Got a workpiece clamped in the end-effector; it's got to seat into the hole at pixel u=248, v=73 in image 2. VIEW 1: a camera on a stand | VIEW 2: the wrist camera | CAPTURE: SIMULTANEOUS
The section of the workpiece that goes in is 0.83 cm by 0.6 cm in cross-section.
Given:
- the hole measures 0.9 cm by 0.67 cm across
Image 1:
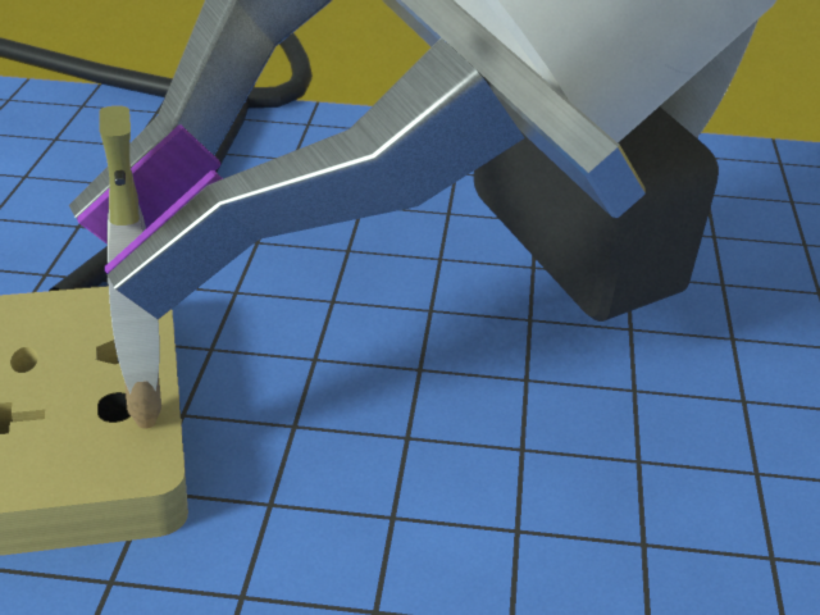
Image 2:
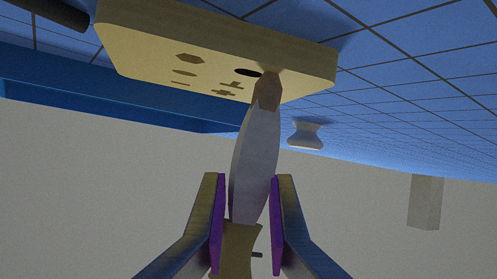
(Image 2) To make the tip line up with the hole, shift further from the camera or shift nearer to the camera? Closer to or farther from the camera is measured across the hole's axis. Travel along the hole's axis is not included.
further
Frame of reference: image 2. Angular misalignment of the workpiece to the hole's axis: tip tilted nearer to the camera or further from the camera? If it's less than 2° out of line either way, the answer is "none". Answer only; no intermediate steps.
none
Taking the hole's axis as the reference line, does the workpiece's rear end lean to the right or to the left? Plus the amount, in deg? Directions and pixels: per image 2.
left, 3°
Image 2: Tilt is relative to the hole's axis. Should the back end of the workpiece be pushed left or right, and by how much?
Right, 3°
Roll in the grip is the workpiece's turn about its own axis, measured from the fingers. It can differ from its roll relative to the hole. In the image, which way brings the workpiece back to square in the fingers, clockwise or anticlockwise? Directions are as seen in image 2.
anticlockwise
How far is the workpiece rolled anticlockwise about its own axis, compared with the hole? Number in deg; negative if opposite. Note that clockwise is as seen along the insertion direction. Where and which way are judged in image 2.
1
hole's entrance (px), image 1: [115, 407]
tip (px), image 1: [146, 421]
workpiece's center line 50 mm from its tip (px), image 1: [120, 170]
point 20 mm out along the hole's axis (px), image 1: [104, 318]
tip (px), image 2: [271, 73]
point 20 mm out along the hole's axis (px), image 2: [238, 138]
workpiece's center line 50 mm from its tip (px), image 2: [236, 246]
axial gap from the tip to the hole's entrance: 0.3 mm
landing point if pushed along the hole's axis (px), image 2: [271, 72]
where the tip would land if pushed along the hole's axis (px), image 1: [146, 422]
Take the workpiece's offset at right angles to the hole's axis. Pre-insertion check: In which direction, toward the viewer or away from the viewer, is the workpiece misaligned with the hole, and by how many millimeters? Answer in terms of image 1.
Toward the viewer, 5.6 mm
